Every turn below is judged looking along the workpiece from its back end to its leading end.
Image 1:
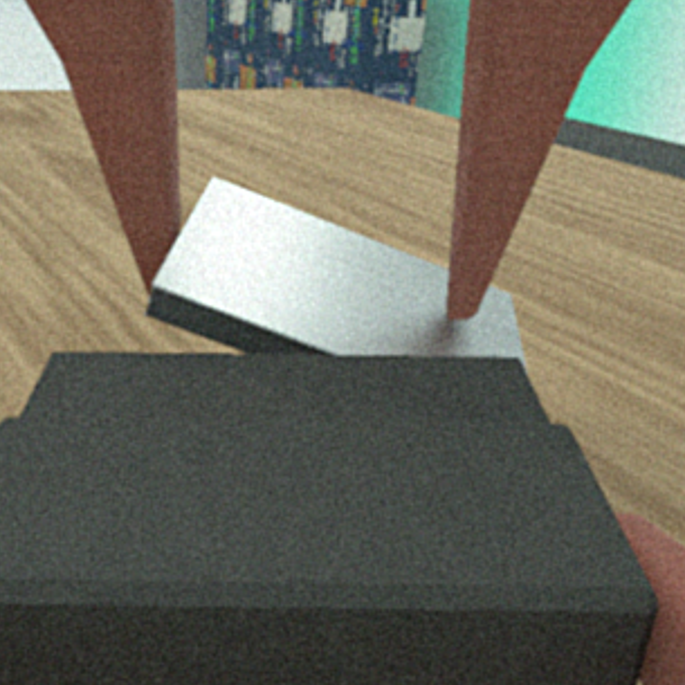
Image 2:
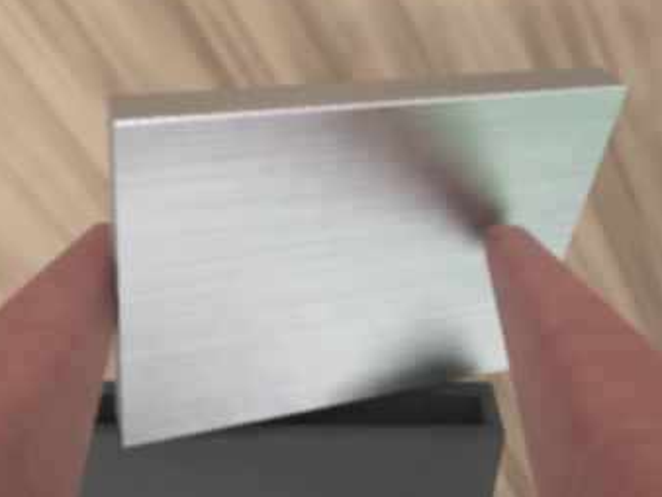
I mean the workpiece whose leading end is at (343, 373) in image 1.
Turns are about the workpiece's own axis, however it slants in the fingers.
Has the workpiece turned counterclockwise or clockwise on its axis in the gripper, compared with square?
Counterclockwise
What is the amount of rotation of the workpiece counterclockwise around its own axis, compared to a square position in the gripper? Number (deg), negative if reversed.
19.3
